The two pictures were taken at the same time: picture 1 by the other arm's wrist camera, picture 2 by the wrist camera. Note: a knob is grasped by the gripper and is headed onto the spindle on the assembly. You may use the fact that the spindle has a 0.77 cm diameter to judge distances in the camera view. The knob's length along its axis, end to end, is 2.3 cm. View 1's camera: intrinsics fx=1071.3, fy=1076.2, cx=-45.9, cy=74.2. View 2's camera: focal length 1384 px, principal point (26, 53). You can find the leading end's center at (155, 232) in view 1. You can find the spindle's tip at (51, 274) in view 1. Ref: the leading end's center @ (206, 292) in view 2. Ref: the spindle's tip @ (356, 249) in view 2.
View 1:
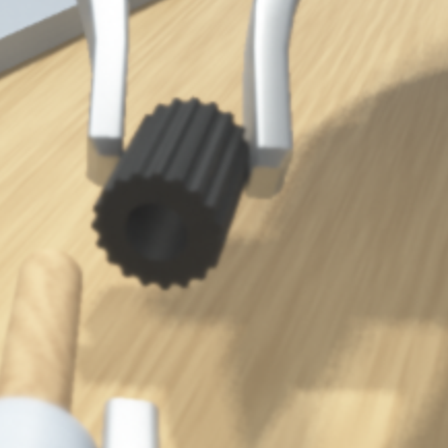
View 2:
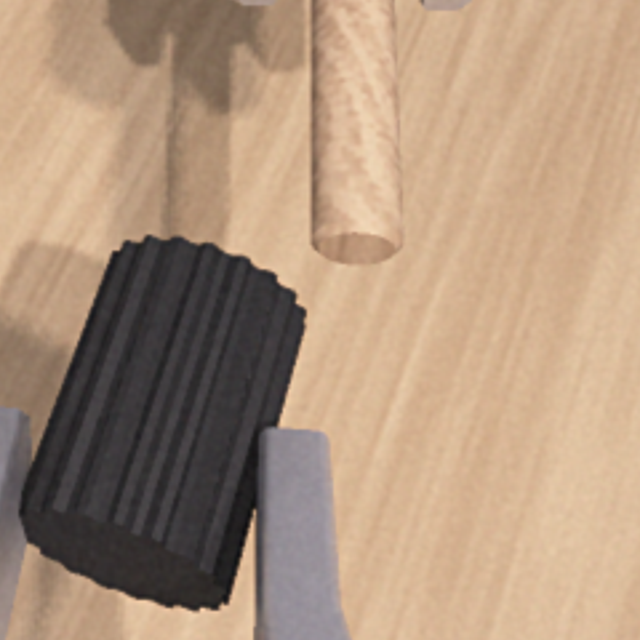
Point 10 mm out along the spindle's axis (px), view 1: (57, 234)
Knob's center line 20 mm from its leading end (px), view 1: (189, 158)
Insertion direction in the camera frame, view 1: [-0.16, 0.35, -0.92]
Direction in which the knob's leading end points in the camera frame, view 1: [-0.39, 0.38, -0.84]
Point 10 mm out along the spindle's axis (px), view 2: (358, 363)
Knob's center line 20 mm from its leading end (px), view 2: (129, 527)
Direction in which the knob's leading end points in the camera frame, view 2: [0.35, -0.76, 0.54]
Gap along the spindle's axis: 6.2 mm
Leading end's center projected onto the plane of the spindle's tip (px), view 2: (209, 223)
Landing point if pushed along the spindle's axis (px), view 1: (156, 257)

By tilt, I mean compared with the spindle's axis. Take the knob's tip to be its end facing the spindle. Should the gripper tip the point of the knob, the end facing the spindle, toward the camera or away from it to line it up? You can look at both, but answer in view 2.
Toward the camera

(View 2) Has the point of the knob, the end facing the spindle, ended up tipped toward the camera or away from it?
Away from it

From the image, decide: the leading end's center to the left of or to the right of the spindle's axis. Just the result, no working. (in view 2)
Left

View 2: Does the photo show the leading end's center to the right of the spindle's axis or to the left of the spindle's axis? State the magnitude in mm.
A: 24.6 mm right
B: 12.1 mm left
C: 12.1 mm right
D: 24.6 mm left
B

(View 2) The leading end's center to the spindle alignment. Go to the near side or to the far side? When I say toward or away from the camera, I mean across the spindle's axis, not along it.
Far side

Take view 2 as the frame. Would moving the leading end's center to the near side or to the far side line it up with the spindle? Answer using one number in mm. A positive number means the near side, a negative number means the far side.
-3.9

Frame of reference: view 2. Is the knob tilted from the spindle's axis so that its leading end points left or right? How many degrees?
Right, 14°

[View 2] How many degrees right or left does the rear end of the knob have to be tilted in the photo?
14° right.

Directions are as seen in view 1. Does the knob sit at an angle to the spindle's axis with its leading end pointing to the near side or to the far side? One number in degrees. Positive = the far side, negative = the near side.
+4

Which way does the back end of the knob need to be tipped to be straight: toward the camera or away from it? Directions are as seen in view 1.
The back end needs to be tipped away from the camera.
